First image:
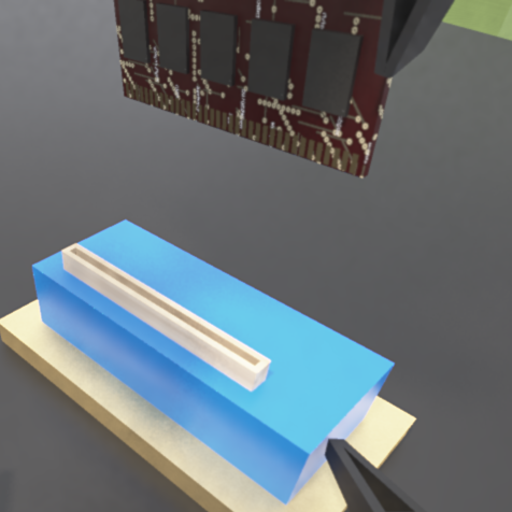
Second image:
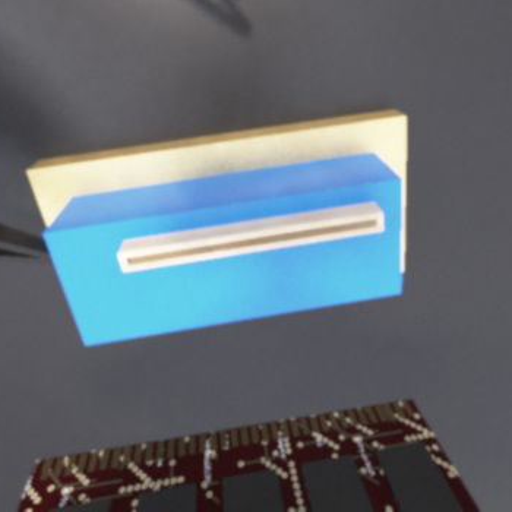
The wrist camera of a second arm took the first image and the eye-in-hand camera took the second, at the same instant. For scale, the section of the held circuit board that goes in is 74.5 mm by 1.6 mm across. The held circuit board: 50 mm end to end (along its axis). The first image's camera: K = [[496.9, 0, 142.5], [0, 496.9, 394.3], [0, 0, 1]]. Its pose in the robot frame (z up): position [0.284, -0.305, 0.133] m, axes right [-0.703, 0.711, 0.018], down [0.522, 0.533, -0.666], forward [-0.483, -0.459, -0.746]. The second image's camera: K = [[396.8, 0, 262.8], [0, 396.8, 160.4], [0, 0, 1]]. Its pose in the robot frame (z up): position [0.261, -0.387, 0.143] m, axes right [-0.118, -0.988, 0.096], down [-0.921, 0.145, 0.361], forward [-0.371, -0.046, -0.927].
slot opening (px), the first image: (154, 299)
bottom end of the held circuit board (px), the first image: (224, 129)
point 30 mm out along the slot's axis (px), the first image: (158, 203)
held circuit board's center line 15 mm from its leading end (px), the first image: (226, 53)
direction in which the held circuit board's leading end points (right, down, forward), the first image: [0.09, 0.66, 0.75]
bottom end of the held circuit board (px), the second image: (237, 429)
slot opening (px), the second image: (254, 241)
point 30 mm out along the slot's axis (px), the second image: (263, 314)
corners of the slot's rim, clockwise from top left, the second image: (127, 257), (376, 218), (376, 226), (129, 265)
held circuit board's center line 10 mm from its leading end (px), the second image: (242, 482)
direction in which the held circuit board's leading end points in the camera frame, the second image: [-0.16, -0.27, 0.95]
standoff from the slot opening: 47.0 mm
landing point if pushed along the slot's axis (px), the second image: (231, 279)
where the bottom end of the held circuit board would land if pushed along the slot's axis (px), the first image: (202, 294)

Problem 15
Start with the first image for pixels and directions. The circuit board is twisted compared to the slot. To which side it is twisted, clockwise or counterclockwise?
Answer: Clockwise

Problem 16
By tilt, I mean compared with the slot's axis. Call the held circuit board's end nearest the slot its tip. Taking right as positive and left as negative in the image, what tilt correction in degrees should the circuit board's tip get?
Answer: -6°

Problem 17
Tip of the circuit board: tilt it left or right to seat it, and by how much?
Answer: Left by 6°

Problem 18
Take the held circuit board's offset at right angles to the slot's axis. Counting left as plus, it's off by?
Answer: -14.3 mm

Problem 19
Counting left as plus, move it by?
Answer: 14.3 mm

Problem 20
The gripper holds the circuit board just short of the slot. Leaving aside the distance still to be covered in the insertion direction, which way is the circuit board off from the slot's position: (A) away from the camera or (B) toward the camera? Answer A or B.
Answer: A

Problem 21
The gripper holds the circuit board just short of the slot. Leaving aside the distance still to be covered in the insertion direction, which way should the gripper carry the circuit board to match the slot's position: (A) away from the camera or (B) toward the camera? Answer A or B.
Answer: B
